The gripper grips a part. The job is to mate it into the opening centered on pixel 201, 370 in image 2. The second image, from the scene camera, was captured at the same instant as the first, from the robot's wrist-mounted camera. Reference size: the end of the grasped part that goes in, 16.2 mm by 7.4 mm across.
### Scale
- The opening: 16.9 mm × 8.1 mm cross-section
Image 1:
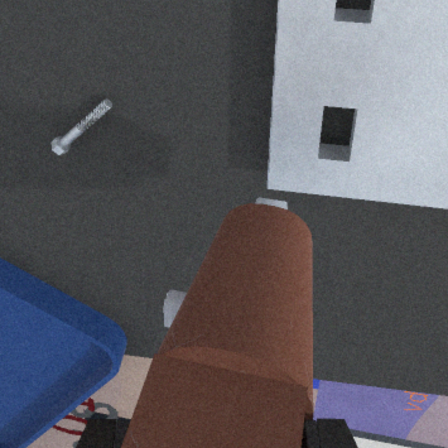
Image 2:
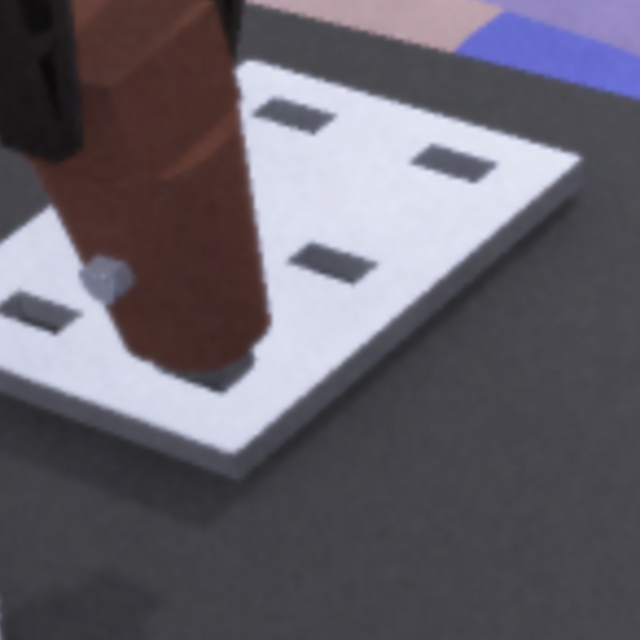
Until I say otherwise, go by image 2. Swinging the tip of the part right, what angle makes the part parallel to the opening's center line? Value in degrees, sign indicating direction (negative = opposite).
-5.2
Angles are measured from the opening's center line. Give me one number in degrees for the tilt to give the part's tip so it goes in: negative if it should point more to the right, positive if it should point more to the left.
+5.2°
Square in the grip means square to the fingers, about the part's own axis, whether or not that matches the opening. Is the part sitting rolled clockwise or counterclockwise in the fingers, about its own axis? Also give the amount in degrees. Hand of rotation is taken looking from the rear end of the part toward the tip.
Clockwise, 0.7°
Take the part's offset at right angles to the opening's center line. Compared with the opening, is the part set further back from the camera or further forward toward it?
Further forward
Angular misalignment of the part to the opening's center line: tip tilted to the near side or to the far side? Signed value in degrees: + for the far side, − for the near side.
0.4
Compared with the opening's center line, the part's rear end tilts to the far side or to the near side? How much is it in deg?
Near side, 0.4°
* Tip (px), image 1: (271, 221)
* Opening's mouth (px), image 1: (337, 134)
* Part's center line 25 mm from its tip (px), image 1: (253, 301)
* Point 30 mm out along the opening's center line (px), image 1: (337, 223)
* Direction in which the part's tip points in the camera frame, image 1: [0.24, -0.50, 0.83]
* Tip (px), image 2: (209, 369)
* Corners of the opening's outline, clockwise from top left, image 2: (151, 369), (180, 346), (250, 371), (222, 394)
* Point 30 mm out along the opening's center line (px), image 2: (173, 234)
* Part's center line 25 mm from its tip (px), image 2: (173, 255)
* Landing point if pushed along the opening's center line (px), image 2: (223, 439)
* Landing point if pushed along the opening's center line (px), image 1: (276, 179)
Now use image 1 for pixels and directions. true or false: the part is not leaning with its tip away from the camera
false
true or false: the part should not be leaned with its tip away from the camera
true
